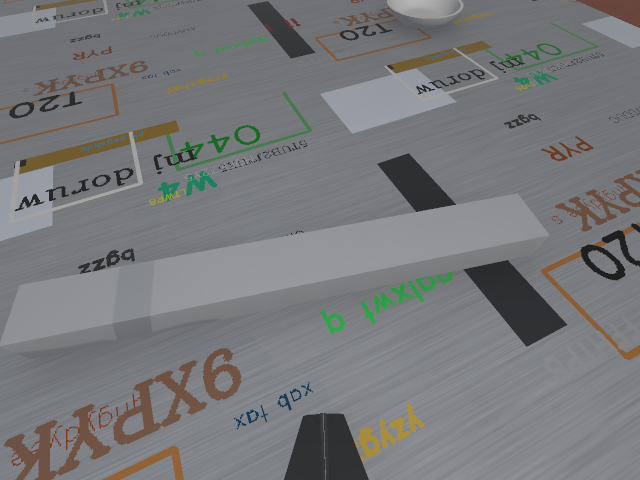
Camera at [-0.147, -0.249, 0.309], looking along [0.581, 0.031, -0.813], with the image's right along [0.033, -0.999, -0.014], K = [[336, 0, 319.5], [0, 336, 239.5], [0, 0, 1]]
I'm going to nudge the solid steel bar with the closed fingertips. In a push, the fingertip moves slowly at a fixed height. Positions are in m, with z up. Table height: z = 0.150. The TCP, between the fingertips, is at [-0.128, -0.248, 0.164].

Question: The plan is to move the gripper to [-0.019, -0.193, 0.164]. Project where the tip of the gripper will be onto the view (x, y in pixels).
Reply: [234, 203]

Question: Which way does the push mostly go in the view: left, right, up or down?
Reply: up

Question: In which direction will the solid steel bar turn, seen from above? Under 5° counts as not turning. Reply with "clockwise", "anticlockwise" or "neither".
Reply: clockwise

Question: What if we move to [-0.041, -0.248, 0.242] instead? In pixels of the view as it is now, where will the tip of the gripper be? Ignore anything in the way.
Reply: [329, 104]
